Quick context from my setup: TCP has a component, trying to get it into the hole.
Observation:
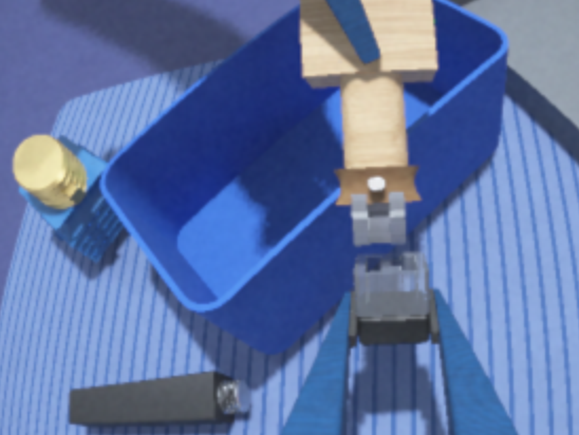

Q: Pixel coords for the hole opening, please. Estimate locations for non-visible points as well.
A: (390, 262)
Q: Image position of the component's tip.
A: (380, 241)
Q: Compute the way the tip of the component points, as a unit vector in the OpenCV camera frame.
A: [0.06, 0.97, 0.22]
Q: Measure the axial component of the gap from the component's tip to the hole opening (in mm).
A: 7.3 mm
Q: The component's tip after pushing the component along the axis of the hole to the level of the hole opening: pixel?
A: (381, 262)
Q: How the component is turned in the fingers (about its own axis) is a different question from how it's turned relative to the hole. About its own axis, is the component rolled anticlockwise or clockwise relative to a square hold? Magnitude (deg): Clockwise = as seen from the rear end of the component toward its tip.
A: 0.0°
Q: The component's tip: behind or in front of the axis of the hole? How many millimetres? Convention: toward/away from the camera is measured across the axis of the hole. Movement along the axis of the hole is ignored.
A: Can't tell exactly from this view: probably between 4.0 mm in front and 6.0 mm behind. I'd look again from closer, or from another side.
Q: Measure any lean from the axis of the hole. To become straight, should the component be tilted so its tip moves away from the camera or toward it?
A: It should be tilted so its tip moves away from the camera.
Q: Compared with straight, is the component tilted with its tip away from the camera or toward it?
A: It's tilted with its tip toward the camera.
